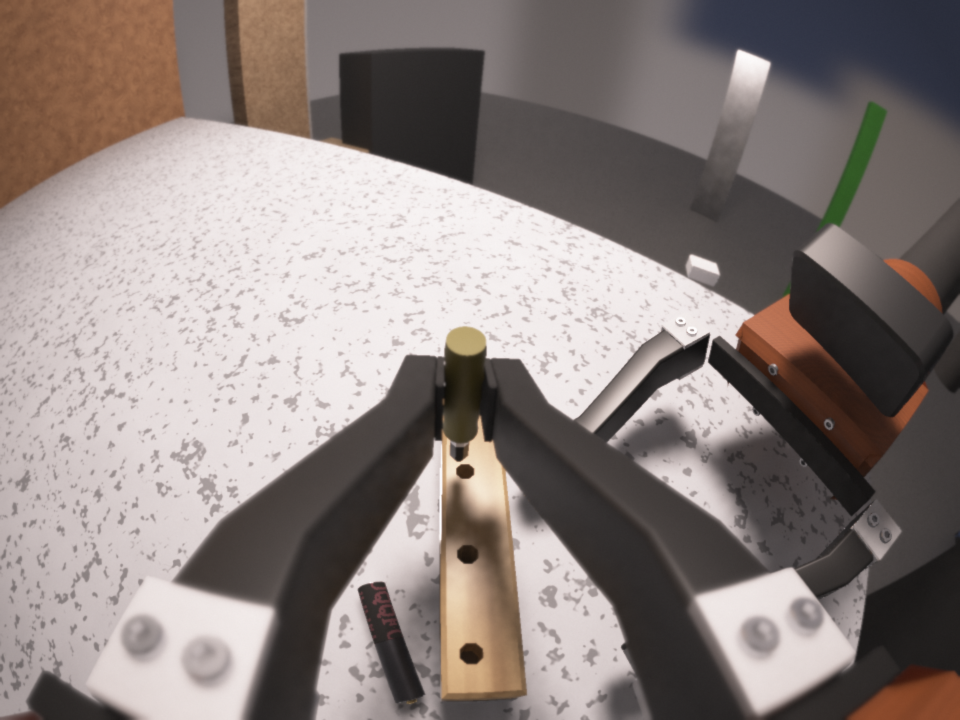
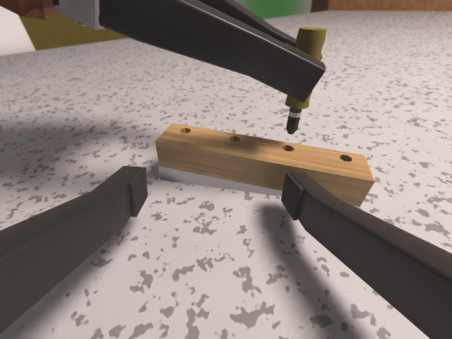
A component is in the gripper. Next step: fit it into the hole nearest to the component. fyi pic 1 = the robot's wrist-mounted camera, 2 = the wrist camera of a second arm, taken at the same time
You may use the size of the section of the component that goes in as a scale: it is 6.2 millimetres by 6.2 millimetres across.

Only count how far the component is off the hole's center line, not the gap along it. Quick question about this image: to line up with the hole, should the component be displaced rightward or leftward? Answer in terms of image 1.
It should be displaced rightward.
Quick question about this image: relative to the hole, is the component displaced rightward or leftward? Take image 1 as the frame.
It's displaced leftward.
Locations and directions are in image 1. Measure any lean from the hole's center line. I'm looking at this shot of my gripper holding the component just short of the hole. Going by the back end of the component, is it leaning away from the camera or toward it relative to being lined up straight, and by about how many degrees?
Toward the camera, 2°
